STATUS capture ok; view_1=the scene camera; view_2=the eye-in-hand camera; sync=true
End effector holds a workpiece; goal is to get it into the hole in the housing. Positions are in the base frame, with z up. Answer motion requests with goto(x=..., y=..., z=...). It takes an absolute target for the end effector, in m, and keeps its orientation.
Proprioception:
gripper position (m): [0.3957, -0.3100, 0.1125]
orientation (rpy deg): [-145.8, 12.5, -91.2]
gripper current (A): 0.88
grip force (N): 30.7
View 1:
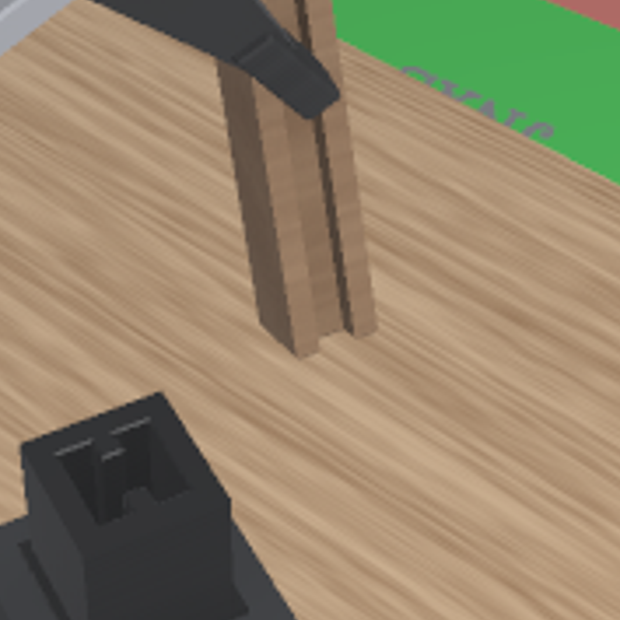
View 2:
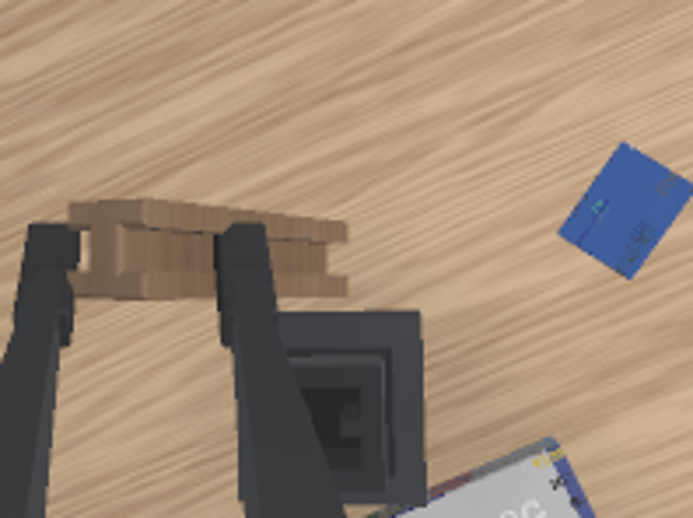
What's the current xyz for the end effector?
[0.3957, -0.3100, 0.1125]
